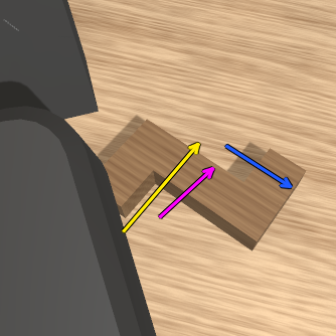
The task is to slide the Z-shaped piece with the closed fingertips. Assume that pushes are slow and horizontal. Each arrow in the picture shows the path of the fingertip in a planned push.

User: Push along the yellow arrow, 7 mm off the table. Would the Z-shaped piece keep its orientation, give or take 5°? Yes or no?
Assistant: No
